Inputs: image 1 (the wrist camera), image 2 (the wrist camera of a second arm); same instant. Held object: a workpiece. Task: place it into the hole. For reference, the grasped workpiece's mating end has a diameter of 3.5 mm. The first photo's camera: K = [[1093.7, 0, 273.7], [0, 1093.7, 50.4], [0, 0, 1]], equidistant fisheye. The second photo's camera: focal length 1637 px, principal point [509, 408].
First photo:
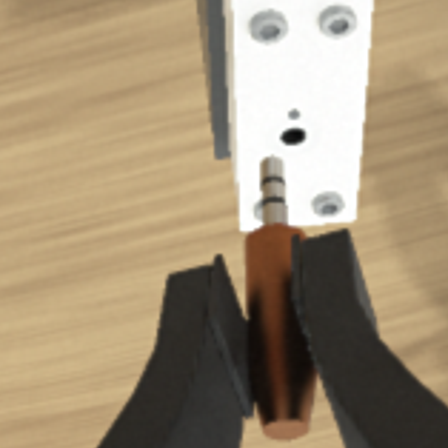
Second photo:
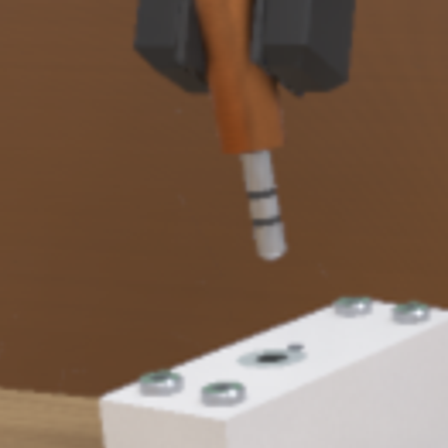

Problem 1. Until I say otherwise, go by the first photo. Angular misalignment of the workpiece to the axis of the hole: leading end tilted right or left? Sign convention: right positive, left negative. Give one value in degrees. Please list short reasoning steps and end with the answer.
Leading end at [271, 160]
30 mm back along its center line: [281, 348]
If it were straight, that would be at [301, 342]
The difference has a component of 21.1 px left
At about 8.29 px/mm, that's 21.1 / 8.29 = 2.5 mm
Its tail end leans asin(2.5 / 30) = 5° that way, so its leading end points right
So: 5

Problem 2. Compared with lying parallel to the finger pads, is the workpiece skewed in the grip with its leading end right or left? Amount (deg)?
5° right

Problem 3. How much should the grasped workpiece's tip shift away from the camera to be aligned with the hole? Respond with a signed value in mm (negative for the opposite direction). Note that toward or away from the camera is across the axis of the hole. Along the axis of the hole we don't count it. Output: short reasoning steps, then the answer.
The first photo: leading end at [271, 160], hole at [293, 136]
The second photo: leading end at [272, 255], hole at [272, 358]
Let g be the gap along the axis, d the offset away from the first photo's camera, and s the offset to the right in the first photo
s ≈ -3.7 mm
In the first photo it looks 2.7 mm out along the axis: 0.73 g + 0.68 d + 0.01 s = 2.7
In the second photo it looks 13.1 mm out along the axis: 0.96 g - 0.23 d - 0.15 s = 13.1
Solving: g = 11.2 mm, d = -8.0 mm
So: 8.0
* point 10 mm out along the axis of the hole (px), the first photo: [302, 186]
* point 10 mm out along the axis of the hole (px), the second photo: [265, 280]
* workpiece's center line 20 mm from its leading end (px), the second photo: [245, 99]
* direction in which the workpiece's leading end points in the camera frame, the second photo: [0.13, 0.95, 0.30]
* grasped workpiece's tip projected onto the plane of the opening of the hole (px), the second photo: [279, 339]
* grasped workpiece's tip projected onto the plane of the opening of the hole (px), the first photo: [262, 104]

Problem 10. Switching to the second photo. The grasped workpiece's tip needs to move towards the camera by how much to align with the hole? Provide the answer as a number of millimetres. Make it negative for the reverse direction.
8.6

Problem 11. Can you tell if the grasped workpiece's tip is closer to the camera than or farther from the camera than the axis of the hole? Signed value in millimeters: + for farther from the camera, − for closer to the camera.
8.6
